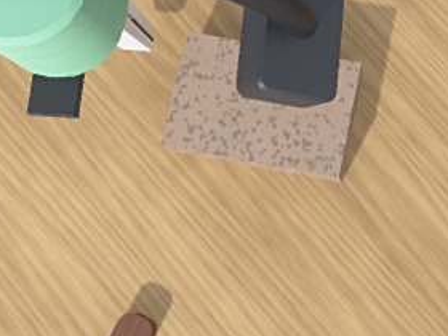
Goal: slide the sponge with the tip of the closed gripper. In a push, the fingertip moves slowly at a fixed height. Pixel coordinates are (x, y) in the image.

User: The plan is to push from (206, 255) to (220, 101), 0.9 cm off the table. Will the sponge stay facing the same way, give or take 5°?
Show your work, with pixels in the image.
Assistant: In the image, it goes mostly up.
The center of mass is at (264, 107).
The push's line passes left of the center of mass.
Pushing up, left of the center of mass, turns it clockwise.
Answer: No.
